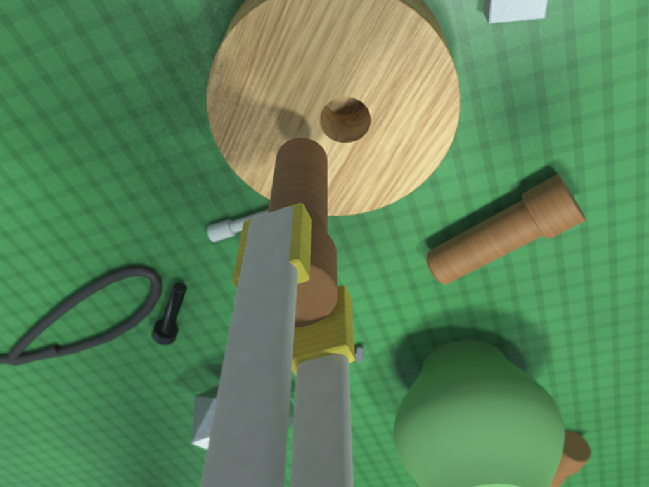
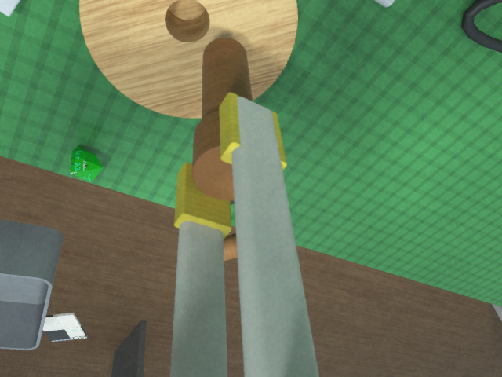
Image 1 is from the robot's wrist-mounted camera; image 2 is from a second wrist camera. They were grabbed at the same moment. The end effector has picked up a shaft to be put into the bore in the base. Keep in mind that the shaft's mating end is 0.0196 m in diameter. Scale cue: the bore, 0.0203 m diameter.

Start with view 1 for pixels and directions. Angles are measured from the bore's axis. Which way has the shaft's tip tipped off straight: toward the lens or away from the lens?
Away from the lens, by 2°.
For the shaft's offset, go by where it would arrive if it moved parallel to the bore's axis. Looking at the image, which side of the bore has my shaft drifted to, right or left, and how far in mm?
Left, 16 mm
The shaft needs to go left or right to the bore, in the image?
Right
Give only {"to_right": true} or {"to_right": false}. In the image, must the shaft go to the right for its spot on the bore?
{"to_right": true}
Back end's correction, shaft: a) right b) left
b
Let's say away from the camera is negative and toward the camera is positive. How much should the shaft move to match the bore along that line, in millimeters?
+8 mm
